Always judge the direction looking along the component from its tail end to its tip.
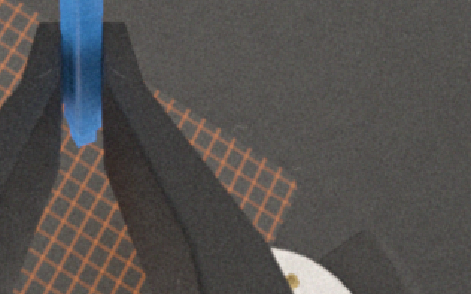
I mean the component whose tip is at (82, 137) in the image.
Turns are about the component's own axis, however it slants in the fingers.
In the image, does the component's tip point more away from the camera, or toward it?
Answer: away
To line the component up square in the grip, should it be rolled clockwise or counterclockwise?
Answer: clockwise
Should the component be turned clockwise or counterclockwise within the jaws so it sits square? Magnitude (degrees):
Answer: 24.7° clockwise
